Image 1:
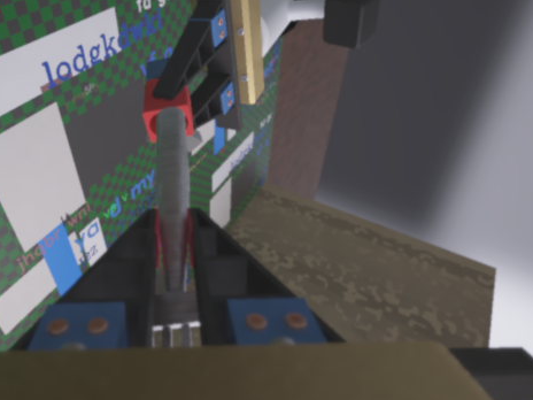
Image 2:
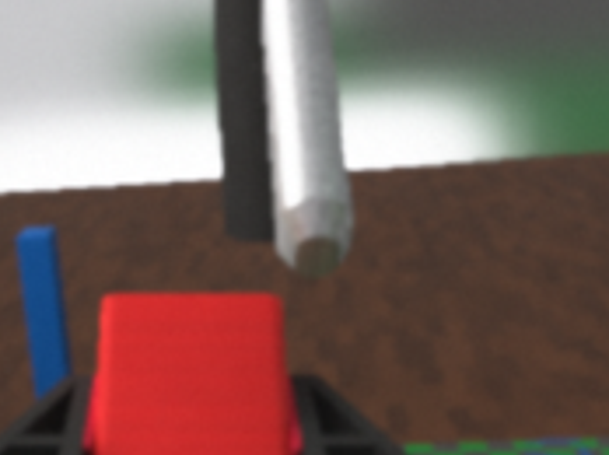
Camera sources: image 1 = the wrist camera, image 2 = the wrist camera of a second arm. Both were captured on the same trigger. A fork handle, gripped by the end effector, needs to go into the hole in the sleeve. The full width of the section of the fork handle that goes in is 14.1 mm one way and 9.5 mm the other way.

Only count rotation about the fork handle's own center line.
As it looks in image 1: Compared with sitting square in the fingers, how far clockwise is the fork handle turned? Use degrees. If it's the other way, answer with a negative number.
-10

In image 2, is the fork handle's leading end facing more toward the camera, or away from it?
toward
